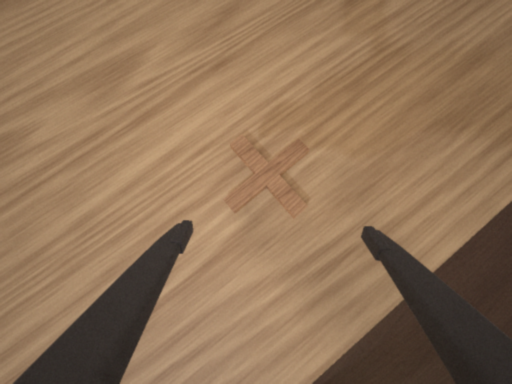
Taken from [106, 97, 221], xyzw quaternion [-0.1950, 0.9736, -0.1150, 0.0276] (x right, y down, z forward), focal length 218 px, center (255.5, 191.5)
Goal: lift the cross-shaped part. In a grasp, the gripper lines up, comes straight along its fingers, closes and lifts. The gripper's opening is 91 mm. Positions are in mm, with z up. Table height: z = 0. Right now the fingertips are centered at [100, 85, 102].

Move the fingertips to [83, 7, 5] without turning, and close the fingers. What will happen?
A finger hits the cross-shaped part on the way in.

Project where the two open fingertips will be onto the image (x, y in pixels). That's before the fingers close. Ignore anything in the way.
[267, 170] and [355, 172]
